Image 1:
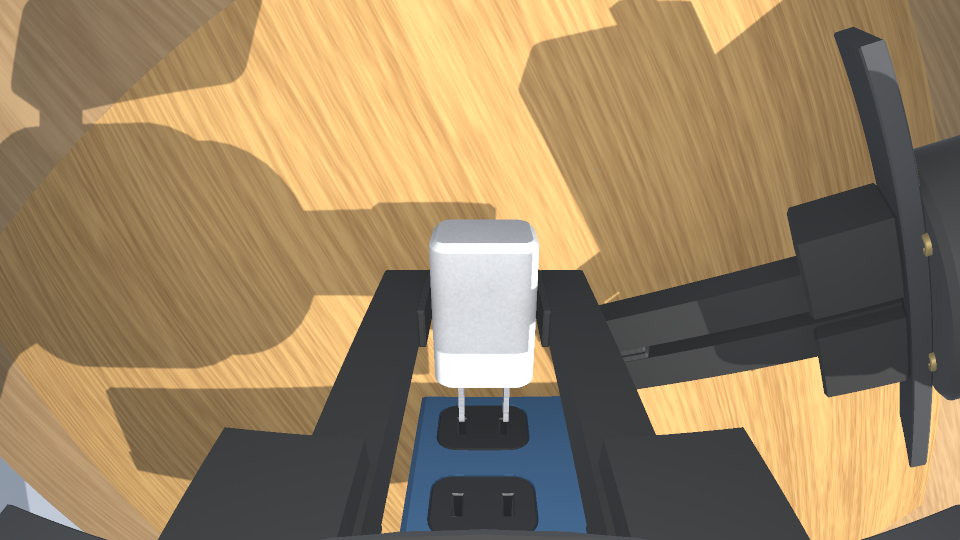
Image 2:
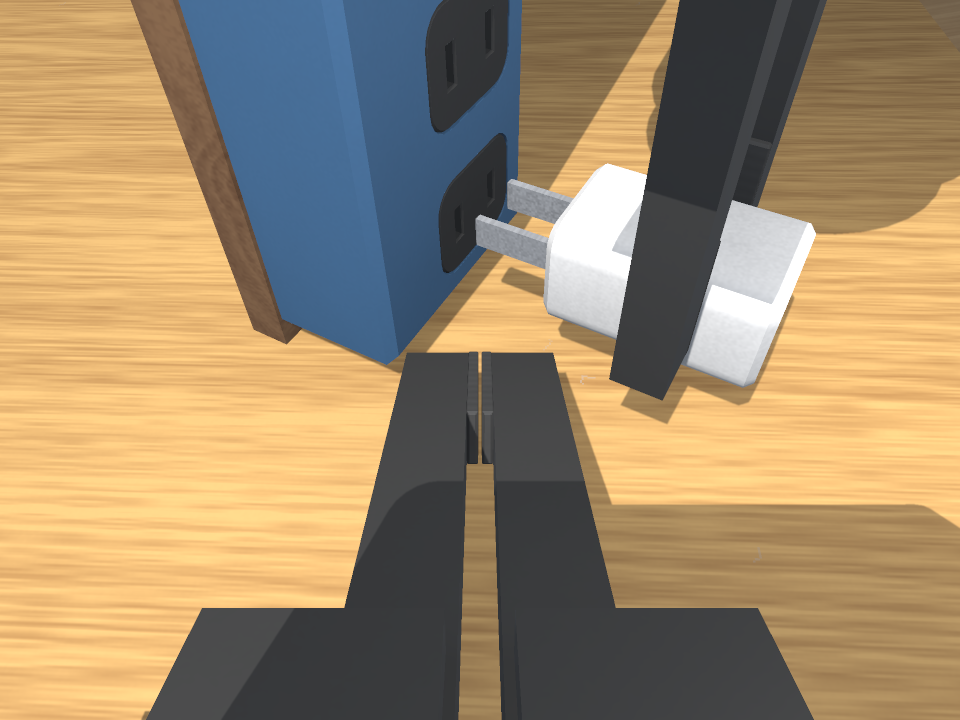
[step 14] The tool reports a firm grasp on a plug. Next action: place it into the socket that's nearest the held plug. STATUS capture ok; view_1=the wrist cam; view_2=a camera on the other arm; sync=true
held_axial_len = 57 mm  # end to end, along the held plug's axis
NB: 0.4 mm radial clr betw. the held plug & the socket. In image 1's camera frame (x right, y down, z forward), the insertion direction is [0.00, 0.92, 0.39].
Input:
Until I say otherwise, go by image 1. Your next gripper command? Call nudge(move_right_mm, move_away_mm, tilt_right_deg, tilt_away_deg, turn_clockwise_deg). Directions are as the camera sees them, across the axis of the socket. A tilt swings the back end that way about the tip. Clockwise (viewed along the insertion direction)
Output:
nudge(-0.2, 0.1, 0, 0, 0)
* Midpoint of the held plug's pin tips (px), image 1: (483, 415)
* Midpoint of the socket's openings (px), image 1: (483, 426)
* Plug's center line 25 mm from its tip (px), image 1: (483, 343)
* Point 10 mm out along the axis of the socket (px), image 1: (483, 399)
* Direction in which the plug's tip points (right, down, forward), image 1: [0.00, 0.92, 0.39]
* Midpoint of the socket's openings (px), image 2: (475, 204)
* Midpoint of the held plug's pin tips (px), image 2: (492, 210)
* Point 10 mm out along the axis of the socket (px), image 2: (520, 219)
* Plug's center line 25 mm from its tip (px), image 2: (611, 250)
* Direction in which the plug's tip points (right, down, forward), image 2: [-0.87, -0.36, 0.33]
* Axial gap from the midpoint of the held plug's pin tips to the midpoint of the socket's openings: 4.0 mm
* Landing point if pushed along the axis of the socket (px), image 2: (475, 205)
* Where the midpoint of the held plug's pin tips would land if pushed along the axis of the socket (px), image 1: (483, 426)
